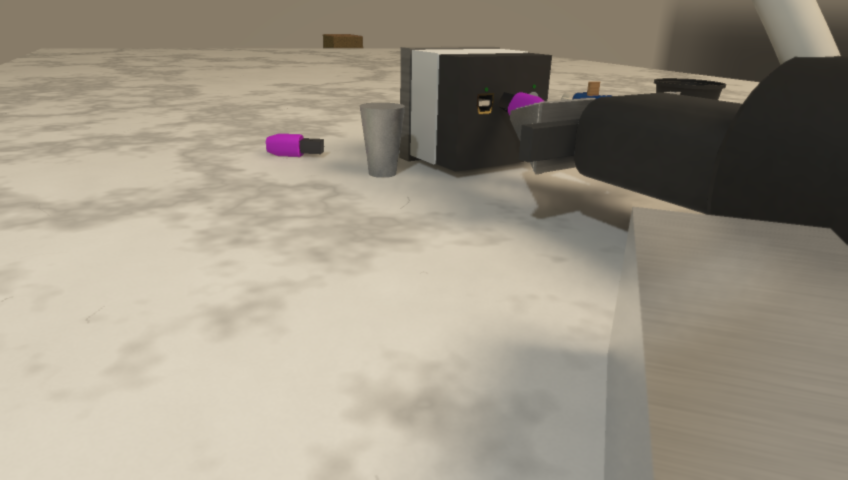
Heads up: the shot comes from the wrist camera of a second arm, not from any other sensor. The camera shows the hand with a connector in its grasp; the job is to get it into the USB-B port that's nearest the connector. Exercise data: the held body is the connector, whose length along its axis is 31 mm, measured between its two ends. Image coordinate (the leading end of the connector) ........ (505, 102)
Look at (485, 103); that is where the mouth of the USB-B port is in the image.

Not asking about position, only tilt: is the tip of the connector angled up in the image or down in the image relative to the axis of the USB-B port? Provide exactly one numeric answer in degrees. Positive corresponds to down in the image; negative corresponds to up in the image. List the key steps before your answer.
Tip at (505, 102)
10 mm back along its center line: (516, 105)
If it were straight, that would be at (519, 105)
The difference has a component of 0.8 px down in the image
At about 2.14 px/mm, that's 0.8 / 2.14 = 0.4 mm
Its tail end leans asin(0.4 / 10) = 2° that way, so its tip points up in the image
Answer: -2

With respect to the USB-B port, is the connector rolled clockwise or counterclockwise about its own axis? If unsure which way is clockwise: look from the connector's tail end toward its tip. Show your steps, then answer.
Across its tip, its midline runs from (501, 109) to (509, 96)
Matched to the USB-B port, that would run from (505, 109) to (506, 95)
So it's rolled about 31° clockwise
Answer: clockwise

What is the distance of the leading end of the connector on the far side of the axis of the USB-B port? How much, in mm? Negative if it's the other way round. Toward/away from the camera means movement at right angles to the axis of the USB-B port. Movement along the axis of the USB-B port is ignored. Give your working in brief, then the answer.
Tip at (505, 102), USB-B port at (485, 103)
Gap along the axis ≈ 2.6 mm
Pushed straight in, it lands at (502, 101)
Its miss has a component of 16.2 px away from the camera
Scale that way ≈ 1.54 px/mm
Offset = 16.2 / 1.54 = 10.5 mm
Answer: +10.5

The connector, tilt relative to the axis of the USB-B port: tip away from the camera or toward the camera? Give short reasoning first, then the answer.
If it were straight, the connector would be seen about 41° from end-on
It's seen about 33° from end-on
Its tail end leans 41 - 33 = 8° toward the camera, so its tip points away from the camera
Answer: away

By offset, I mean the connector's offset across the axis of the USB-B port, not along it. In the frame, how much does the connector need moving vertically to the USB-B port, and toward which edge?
2.5 mm, toward the bottom edge

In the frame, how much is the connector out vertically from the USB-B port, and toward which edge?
2.5 mm, toward the top edge
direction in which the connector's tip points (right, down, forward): [-0.41, -0.35, 0.84]
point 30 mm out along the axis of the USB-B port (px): (526, 112)
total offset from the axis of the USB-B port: 10.8 mm
